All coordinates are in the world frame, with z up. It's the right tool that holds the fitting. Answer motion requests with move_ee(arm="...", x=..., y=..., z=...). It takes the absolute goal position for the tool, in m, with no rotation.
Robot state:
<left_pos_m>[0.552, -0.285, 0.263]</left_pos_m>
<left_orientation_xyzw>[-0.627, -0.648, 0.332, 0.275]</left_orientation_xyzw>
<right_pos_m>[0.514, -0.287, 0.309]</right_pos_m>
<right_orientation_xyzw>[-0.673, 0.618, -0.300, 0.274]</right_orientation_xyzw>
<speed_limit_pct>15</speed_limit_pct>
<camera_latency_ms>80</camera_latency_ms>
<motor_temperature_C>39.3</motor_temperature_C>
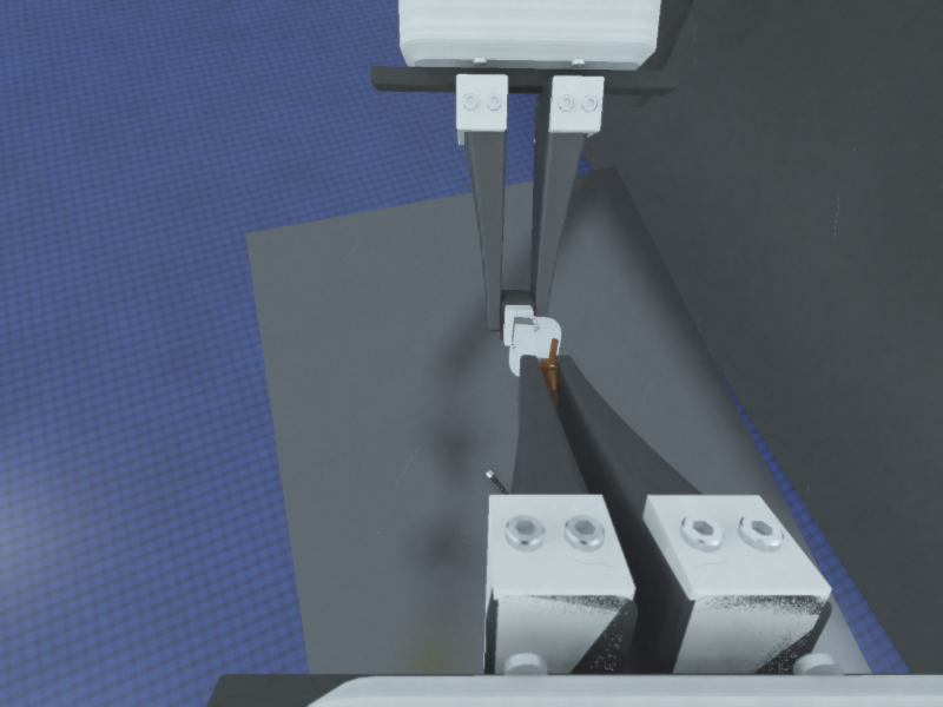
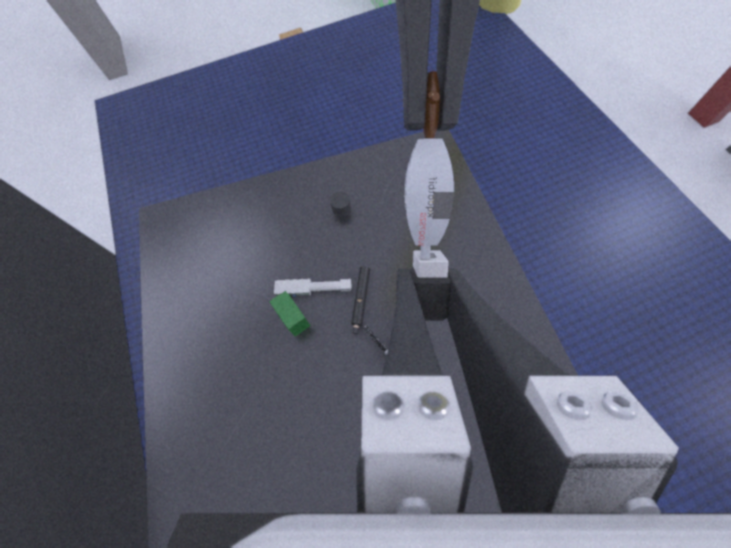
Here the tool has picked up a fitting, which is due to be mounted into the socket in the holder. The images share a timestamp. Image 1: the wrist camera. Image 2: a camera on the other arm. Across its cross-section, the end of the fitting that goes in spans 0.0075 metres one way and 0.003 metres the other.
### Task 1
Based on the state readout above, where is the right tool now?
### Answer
[0.514, -0.287, 0.309]
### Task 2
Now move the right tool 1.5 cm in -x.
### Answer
move_ee(arm="right", x=0.499, y=-0.287, z=0.309)
